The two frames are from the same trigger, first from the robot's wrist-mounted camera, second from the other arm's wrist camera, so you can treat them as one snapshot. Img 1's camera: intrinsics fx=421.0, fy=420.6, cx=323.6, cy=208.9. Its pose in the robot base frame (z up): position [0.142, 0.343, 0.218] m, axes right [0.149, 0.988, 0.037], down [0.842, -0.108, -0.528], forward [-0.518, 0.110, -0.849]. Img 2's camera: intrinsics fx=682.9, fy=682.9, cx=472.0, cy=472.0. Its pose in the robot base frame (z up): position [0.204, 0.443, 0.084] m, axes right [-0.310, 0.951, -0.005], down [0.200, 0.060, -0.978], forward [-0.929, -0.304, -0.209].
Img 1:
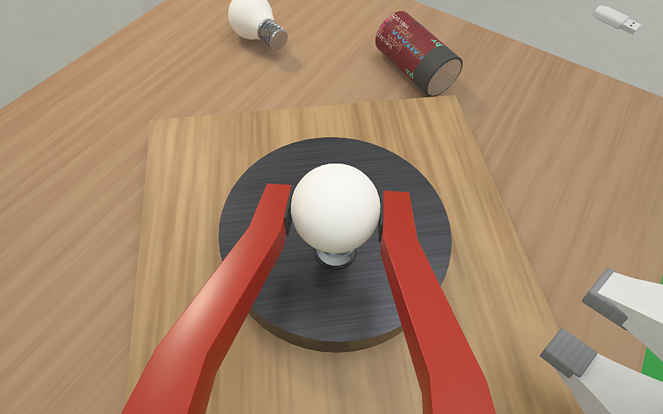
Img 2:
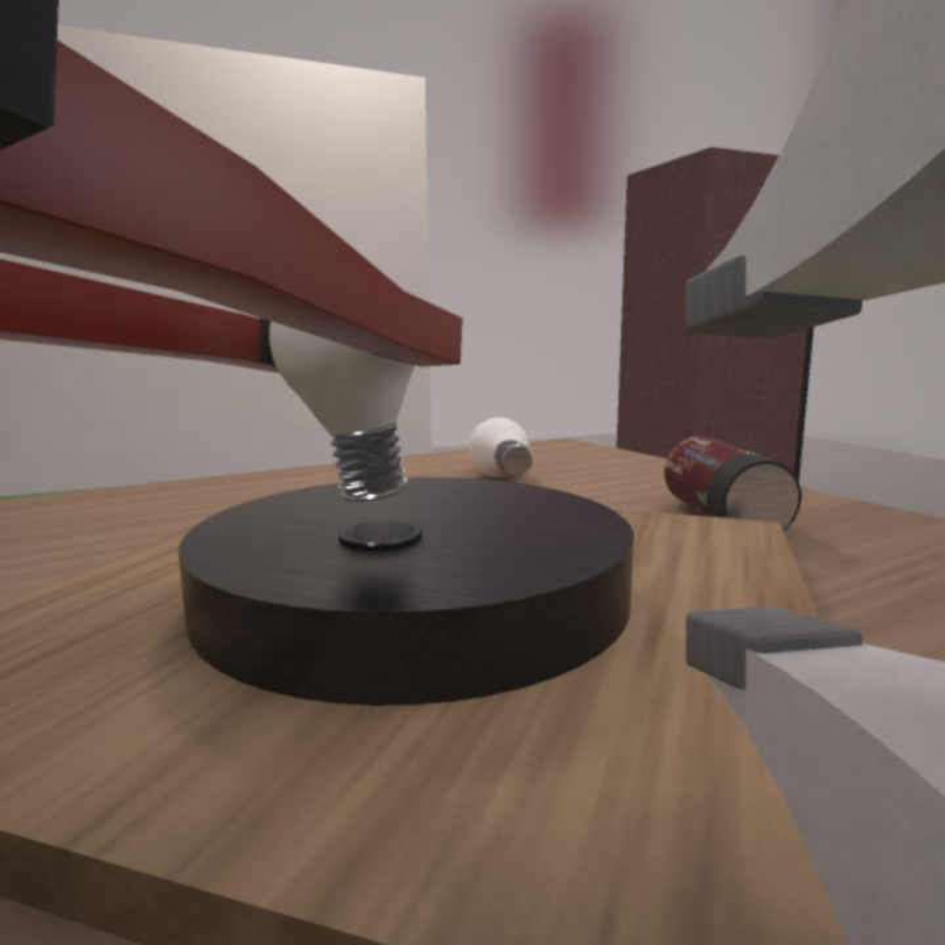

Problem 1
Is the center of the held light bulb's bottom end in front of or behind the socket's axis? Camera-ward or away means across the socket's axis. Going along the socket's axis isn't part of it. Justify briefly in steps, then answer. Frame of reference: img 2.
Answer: Img 2: bottom at (374,491), socket at (380,530)
Img 1: bottom at (337,242), socket at (335,248)
Let g be the gap along the axis, d the offset away from img 2's camera, and s the offset to the right in img 2
s ≈ -1.1 mm
In img 2 it looks 9.9 mm out along the axis: 0.96 g + 0.29 d = 9.9
In img 1 it looks 0.5 mm across the axis (right is positive): -0.68 d + 0.74 s = 0.5
Solving: g = 10.9 mm, d = -1.9 mm
Answer: In front
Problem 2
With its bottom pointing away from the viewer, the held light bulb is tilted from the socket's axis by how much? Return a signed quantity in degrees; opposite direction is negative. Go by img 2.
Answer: +3
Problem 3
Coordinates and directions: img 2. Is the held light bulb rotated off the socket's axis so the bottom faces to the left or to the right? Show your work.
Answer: Bottom at (374,491)
30 mm back along its center line: (352,371)
If it were straight, that would be at (370,368)
The difference has a component of 18.1 px to the left
At about 4.27 px/mm, that's 18.1 / 4.27 = 4.2 mm
Its upper end leans asin(4.2 / 30) = 8° that way, so its bottom points to the right
Answer: Right
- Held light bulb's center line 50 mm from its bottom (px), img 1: (334,193)
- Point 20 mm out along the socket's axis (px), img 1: (338,228)
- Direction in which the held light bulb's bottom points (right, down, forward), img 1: [0.05, 0.41, 0.91]
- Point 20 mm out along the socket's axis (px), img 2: (377,453)
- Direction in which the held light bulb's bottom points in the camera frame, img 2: [0.14, 0.95, 0.28]
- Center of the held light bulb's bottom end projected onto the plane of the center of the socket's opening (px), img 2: (376,533)
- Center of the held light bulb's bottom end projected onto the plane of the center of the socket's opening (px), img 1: (335,252)
